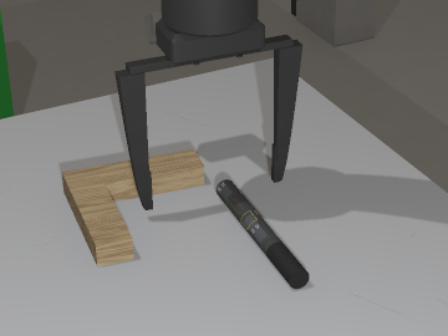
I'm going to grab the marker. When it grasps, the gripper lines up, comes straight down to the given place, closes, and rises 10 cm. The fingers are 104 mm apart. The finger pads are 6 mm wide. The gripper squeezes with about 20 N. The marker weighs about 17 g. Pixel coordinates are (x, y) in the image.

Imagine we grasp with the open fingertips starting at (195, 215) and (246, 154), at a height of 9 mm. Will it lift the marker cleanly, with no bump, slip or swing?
No.
